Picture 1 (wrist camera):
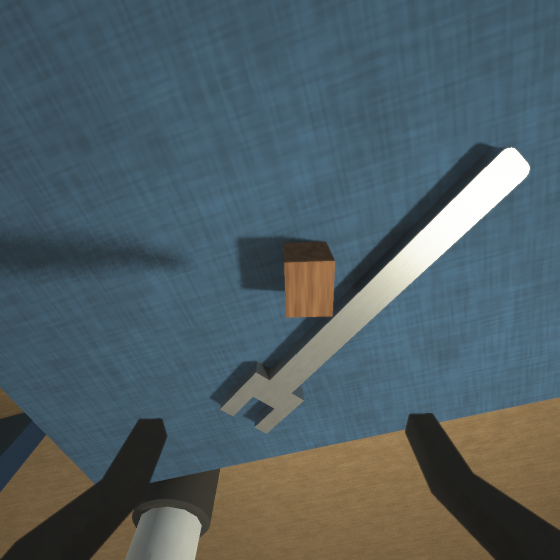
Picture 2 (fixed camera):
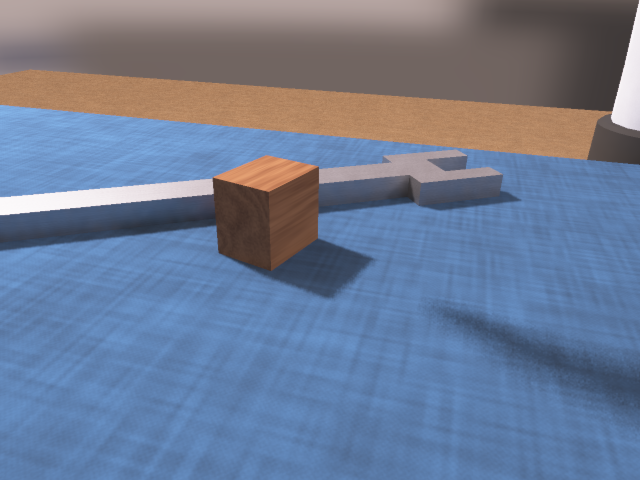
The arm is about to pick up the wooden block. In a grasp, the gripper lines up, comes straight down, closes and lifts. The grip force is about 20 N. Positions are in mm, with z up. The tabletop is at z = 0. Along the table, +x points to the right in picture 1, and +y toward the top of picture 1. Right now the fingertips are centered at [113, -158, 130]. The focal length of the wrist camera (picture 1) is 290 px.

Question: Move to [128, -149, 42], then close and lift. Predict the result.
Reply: The fingers miss it, and close on air.

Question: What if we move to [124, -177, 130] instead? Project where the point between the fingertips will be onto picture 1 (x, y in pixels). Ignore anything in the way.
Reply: [312, 459]

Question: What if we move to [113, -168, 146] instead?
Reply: [286, 489]

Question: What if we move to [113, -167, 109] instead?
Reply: [284, 397]

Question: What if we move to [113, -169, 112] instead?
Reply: [284, 406]
